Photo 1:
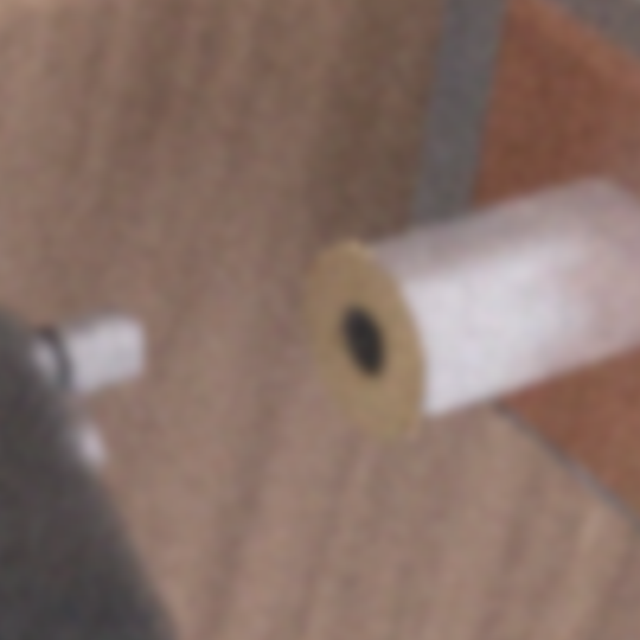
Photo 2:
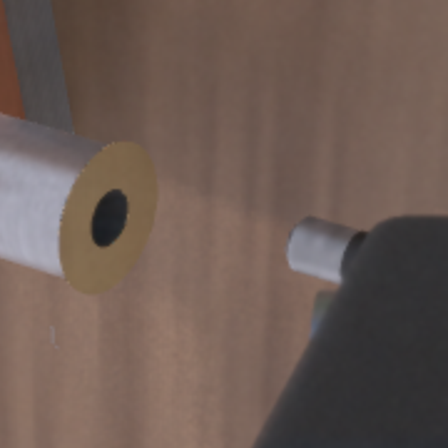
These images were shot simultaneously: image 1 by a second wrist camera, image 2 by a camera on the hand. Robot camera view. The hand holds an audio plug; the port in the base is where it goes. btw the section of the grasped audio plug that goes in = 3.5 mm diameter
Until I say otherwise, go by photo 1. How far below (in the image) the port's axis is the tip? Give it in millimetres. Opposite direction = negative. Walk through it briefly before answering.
Tip at (130, 338), port at (364, 341)
Gap along the axis ≈ 10.8 mm
Pushed straight in, it lands at (316, 280)
Its miss has a component of 72.6 px toward the top of the picture
Scale that way ≈ 20.7 px/mm
Offset = 72.6 / 20.7 = 3.5 mm
Answer: -3.5

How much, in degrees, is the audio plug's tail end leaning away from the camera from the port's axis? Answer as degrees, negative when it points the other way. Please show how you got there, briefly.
If it were straight, the audio plug would be seen about 62° from end-on
It's seen about 61° from end-on
Its tail end leans 62 - 61 = 1° nearer to the camera, so its tip points further from the camera
Answer: -1

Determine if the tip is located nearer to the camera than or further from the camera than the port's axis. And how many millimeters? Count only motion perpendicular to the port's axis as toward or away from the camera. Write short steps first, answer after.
Photo 1: tip at (130, 338), port at (364, 341)
Photo 2: tip at (296, 241), port at (109, 218)
Let g be the gap along the axis, d the offset away from photo 1's camera, and s the offset downward in photo 1
s ≈ -3.5 mm
In photo 1 it looks 10.2 mm out along the axis: 0.84 g + 0.54 d + 0.01 s = 10.2
In photo 2 it looks -1.9 mm across the axis (down is positive): -1.0 d - 0.08 s = -1.9
Solving: g = 10.8 mm, d = 2.2 mm
Answer: Further, 2.2 mm
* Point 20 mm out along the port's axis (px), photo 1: (5, 457)
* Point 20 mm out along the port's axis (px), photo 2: (392, 303)
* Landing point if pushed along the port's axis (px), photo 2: (150, 198)
